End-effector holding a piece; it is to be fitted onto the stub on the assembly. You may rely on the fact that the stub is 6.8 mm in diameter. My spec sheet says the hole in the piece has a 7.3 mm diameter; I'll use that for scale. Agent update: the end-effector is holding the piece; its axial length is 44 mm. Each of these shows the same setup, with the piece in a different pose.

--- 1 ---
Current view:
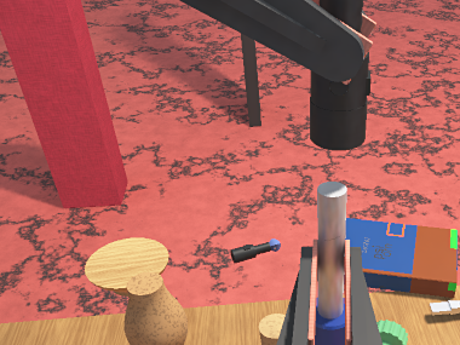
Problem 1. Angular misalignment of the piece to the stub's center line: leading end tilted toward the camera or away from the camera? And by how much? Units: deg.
toward, 1°
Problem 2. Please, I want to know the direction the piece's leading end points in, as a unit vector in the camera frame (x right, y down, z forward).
[-0.03, 0.78, 0.62]

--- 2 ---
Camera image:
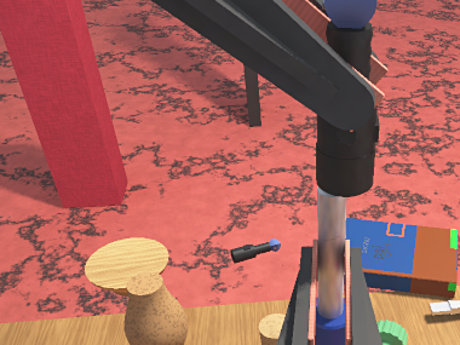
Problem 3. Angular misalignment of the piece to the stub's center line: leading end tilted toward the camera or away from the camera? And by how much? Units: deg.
away, 1°
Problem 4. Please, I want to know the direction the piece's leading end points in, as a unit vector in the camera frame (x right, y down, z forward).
[-0.02, 0.76, 0.65]

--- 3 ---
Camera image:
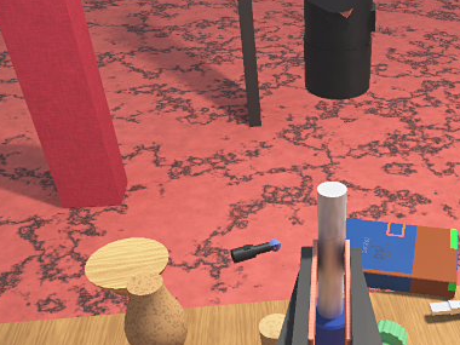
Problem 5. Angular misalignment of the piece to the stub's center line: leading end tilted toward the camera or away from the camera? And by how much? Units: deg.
away, 3°
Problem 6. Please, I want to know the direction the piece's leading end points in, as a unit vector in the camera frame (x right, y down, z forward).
[-0.01, 0.74, 0.67]

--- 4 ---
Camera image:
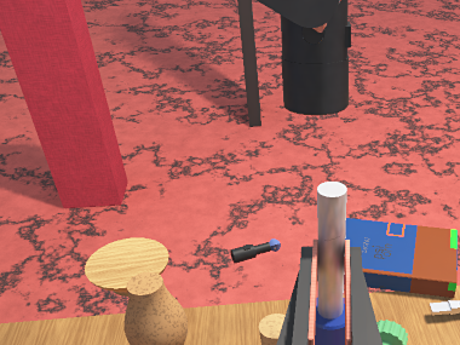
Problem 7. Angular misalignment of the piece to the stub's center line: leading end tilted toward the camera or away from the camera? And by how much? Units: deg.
toward, 8°
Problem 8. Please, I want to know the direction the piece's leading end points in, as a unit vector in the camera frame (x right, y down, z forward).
[0.00, 0.85, 0.53]

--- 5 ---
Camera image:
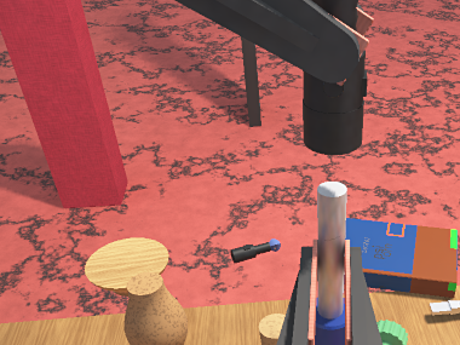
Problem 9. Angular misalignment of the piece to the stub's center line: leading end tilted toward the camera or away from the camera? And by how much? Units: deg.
0°
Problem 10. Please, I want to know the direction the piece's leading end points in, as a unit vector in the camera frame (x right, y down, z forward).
[-0.02, 0.77, 0.64]

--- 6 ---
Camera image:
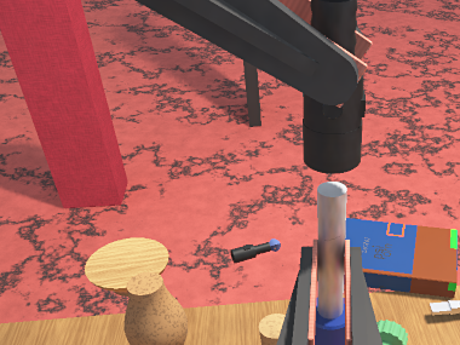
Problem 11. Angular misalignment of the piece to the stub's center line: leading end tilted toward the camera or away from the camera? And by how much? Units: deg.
0°
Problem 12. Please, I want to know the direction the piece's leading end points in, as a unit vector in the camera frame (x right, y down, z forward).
[-0.02, 0.77, 0.64]

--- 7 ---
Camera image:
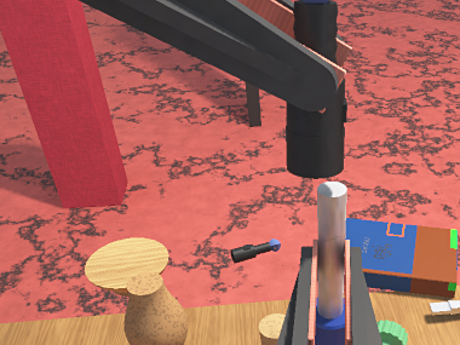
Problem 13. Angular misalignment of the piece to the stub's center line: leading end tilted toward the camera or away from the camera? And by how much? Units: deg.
toward, 9°
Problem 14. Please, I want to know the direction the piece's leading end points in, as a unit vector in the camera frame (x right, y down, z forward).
[-0.02, 0.86, 0.51]
